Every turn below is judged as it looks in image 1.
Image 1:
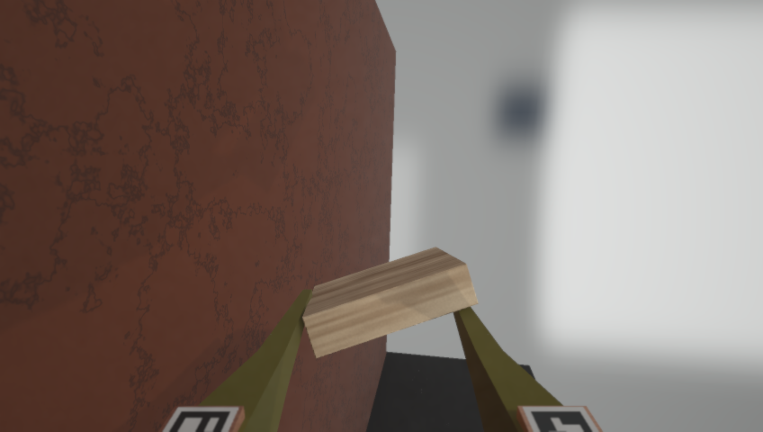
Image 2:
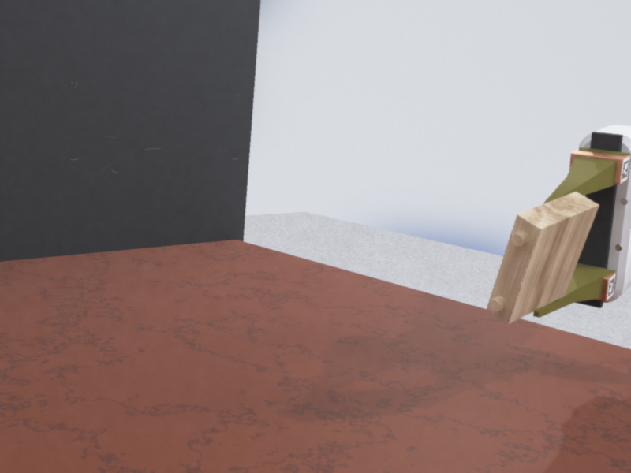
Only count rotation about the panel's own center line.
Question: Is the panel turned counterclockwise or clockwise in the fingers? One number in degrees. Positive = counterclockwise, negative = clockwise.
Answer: 17.3
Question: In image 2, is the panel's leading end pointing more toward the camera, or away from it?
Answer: toward
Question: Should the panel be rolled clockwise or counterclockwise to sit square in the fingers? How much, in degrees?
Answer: clockwise, 17.3°
